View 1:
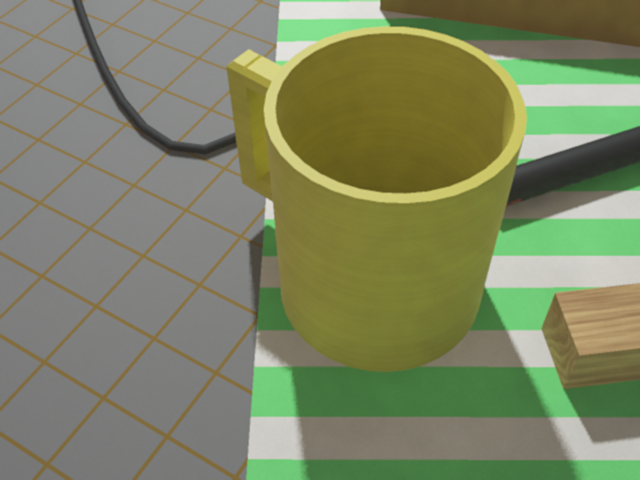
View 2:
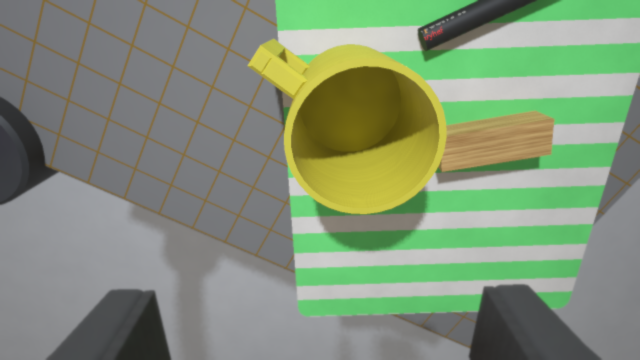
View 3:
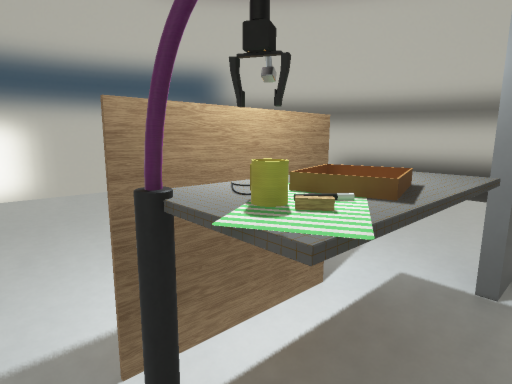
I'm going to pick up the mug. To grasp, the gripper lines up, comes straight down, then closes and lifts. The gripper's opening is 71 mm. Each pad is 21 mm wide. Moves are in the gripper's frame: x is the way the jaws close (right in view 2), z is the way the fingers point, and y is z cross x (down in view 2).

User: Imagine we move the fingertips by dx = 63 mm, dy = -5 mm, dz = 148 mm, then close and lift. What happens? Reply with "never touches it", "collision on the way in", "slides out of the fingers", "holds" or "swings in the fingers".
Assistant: holds

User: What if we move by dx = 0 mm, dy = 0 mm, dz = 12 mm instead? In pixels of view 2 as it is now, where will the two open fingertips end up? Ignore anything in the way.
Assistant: (182, 290) and (456, 286)

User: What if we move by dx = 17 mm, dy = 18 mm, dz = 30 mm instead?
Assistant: (262, 294) and (481, 291)

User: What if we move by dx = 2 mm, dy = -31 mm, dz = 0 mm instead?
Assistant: (145, 205) and (509, 201)
